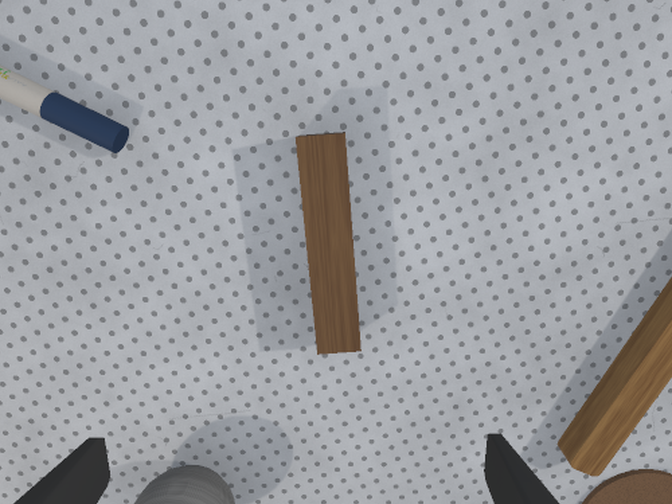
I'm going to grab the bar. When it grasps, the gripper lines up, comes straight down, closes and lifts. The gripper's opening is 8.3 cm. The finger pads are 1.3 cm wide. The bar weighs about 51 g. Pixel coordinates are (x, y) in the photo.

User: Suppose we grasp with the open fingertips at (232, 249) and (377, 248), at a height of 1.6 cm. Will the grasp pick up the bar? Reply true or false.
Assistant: true
